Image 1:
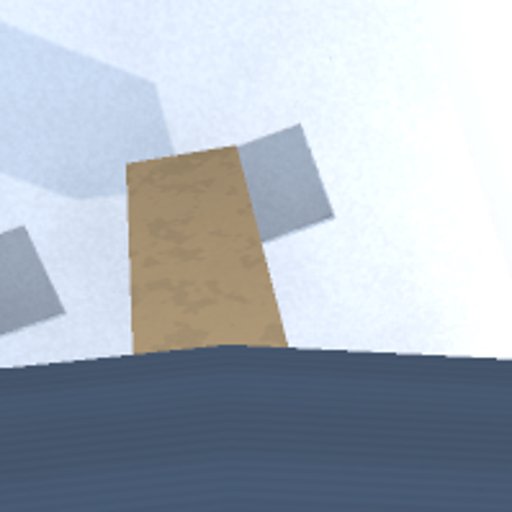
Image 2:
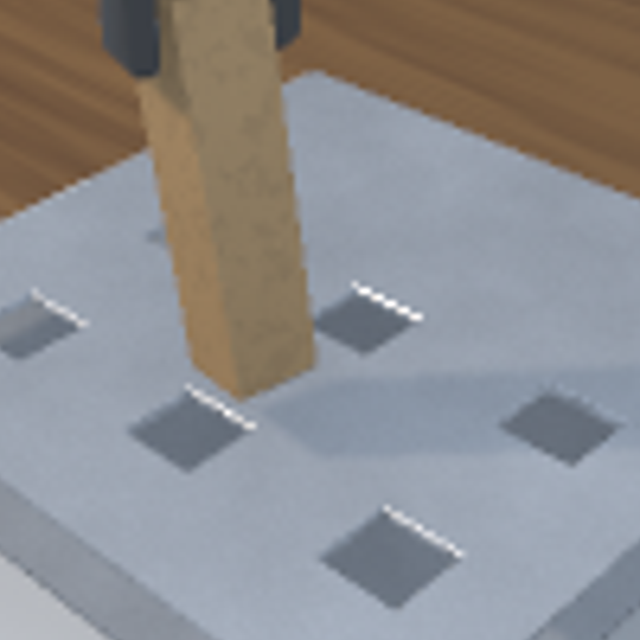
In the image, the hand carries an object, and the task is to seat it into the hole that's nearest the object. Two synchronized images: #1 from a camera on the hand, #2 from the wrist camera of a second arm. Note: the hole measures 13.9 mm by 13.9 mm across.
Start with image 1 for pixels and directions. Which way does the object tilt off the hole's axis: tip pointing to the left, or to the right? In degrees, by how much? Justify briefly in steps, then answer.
Tip at [189, 200]
30 mm back along its center line: [209, 335]
If it were straight, that would be at [183, 304]
The difference has a component of 23.6 px to the right
At about 9.97 px/mm, that's 23.6 / 9.97 = 2.4 mm
Its tail end leans asin(2.4 / 30) = 5° that way, so its tip points to the left
So: 5° left
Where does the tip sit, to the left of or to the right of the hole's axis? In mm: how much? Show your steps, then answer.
Tip at [189, 200], hole at [267, 189]
Gap along the axis ≈ 9.3 mm
Pushed straight in, it lands at [190, 176]
Its miss has a component of 76.1 px to the left
Scale that way ≈ 7.47 px/mm
Offset = 76.1 / 7.47 = 10.2 mm
So: 10.2 mm left
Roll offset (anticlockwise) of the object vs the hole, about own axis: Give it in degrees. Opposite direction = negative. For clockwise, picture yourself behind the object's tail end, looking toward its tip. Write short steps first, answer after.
Across its tip, its midline runs from [140, 209] to [237, 192]
Matched to the hole, that would run from [143, 218] to [235, 183]
So it's rolled about 12° clockwise
So: -12
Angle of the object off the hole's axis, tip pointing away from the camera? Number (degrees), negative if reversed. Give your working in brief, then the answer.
If it were straight, the object would be seen about 20° from end-on
It's seen about 27° from end-on
Its tail end leans 27 - 20 = 7° further from the camera, so its tip points nearer to the camera
So: -7
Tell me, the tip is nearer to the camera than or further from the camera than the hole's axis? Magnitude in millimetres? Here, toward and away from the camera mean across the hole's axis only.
2.3 mm nearer
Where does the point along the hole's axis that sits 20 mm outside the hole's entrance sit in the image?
[275, 247]
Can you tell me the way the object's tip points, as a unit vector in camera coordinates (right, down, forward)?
[-0.11, -0.43, 0.90]
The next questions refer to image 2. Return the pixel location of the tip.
[254, 369]
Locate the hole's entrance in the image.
[188, 429]
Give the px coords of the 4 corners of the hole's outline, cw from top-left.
[124, 430], [190, 389], [253, 428], [187, 471]
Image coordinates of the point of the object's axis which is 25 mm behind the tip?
[230, 217]
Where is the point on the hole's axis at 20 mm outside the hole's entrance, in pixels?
[183, 320]
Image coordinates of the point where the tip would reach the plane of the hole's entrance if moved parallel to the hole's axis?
[255, 417]
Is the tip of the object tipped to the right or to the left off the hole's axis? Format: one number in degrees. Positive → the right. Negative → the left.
7
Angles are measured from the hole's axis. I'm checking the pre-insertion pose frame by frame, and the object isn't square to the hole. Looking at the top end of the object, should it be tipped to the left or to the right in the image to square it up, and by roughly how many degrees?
To the right, about 7°
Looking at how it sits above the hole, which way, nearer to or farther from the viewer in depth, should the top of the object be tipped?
Toward the viewer
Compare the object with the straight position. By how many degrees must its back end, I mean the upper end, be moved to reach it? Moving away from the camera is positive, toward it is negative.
-5°
